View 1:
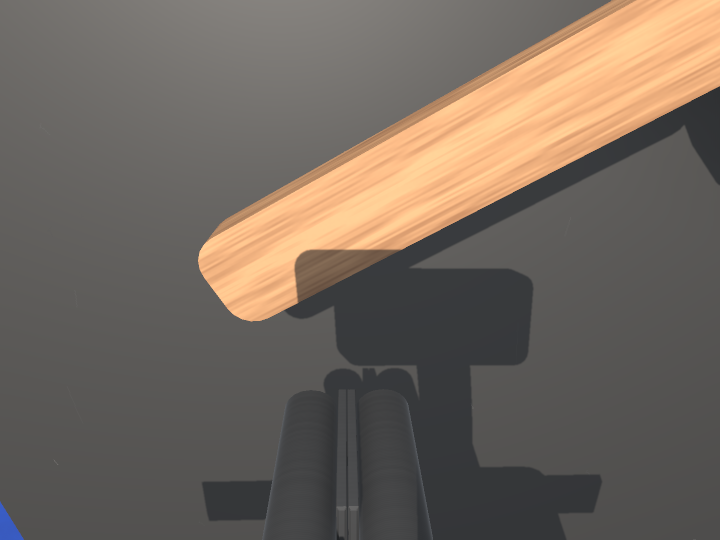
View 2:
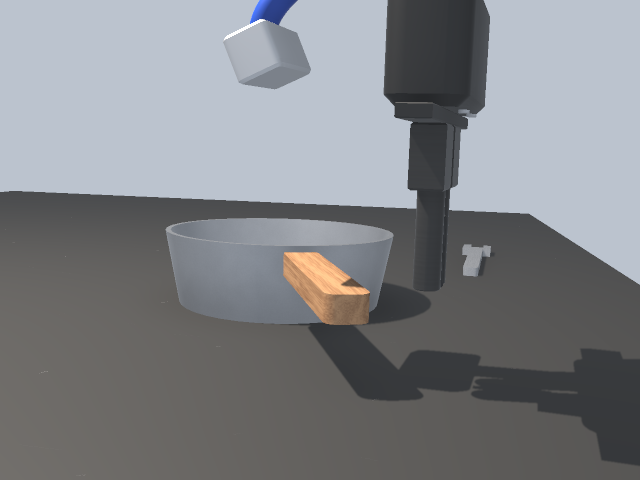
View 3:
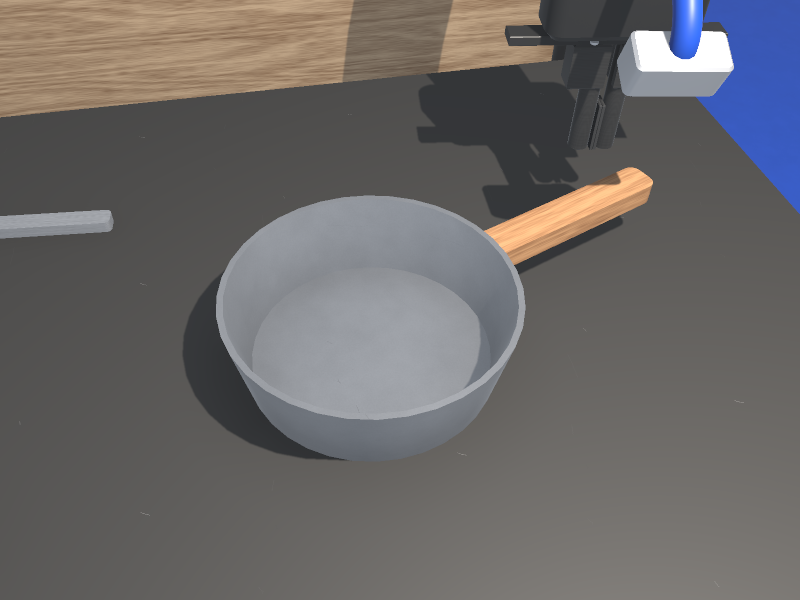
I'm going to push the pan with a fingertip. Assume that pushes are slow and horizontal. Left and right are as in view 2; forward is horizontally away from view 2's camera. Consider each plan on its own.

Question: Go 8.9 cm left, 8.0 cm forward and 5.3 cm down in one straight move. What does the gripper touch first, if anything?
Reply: The pan

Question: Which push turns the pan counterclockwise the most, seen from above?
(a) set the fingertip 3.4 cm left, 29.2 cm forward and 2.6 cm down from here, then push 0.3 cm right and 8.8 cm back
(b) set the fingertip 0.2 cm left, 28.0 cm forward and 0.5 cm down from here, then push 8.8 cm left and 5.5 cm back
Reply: (b)

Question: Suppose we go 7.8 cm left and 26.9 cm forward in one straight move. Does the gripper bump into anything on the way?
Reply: Yes.

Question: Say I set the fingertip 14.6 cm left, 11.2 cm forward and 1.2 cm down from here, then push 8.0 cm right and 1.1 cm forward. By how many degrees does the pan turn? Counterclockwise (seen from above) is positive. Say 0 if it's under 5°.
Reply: 32

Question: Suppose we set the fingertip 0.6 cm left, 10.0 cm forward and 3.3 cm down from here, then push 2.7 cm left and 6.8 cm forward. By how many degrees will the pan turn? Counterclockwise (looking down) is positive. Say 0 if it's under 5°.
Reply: 21

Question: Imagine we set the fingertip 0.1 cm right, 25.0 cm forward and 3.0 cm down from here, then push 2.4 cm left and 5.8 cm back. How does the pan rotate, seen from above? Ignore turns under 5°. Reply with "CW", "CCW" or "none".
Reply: CW

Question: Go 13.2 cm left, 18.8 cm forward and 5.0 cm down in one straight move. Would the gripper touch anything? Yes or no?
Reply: Yes
